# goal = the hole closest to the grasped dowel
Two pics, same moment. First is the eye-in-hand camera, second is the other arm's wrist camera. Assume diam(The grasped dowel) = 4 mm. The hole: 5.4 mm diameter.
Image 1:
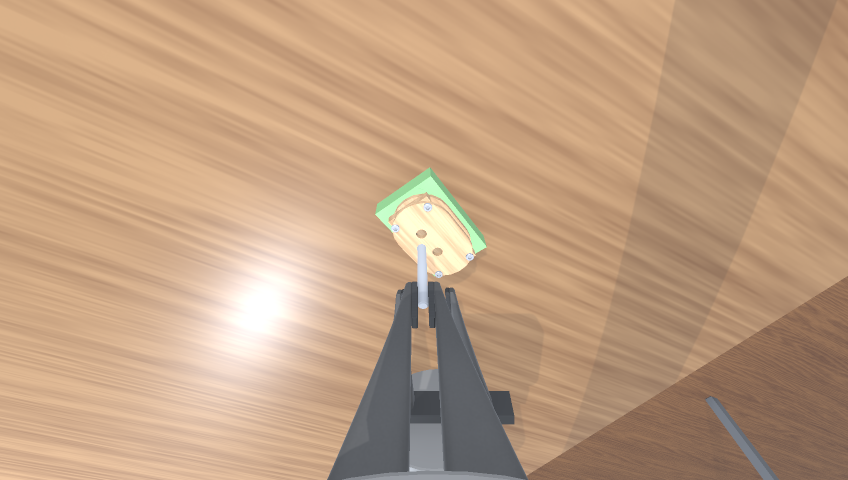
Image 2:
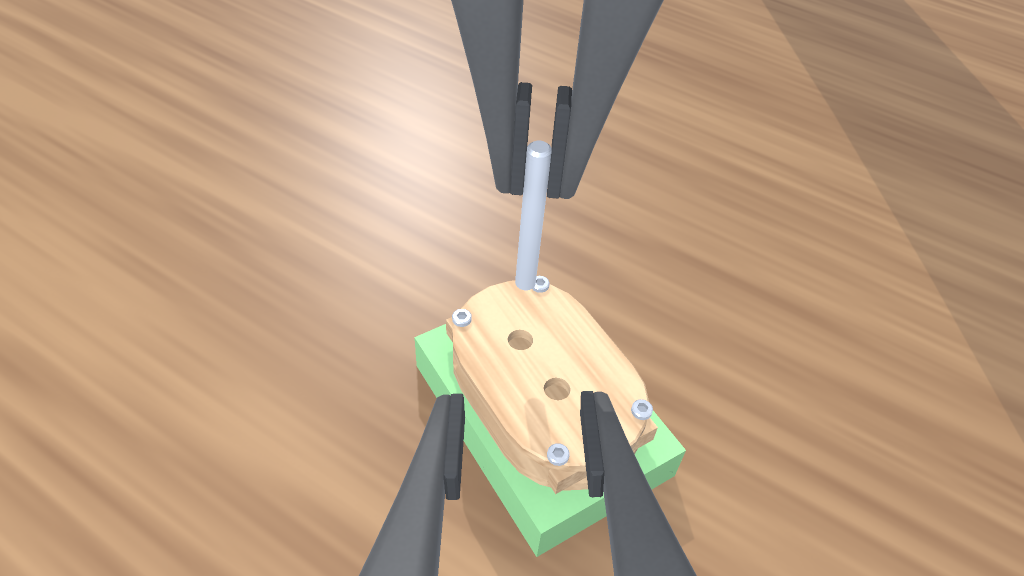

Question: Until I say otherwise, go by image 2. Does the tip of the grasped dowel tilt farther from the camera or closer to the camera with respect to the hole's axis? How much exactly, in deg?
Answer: 3° farther
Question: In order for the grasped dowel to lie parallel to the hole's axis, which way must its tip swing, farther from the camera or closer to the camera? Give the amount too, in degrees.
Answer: 3° closer
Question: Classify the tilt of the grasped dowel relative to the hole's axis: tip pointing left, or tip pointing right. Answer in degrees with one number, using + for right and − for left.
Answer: 0
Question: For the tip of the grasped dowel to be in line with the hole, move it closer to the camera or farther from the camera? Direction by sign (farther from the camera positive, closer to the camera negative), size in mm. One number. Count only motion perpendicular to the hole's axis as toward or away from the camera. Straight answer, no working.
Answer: -2.7
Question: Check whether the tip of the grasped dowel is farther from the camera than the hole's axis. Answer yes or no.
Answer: Yes
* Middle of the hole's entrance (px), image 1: [421, 234]
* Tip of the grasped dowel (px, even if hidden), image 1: [421, 246]
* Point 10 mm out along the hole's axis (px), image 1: [421, 245]
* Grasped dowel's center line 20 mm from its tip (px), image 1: [422, 277]
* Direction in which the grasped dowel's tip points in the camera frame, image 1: [-0.01, -0.60, 0.80]
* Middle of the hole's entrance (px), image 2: [520, 339]
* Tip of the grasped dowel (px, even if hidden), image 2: [525, 283]
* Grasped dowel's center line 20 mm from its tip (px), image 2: [532, 213]
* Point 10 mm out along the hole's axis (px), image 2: [523, 309]
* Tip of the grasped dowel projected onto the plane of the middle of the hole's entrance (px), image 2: [520, 329]
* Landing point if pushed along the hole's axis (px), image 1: [421, 229]
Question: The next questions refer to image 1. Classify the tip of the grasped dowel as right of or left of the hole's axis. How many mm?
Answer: 0.1 mm left
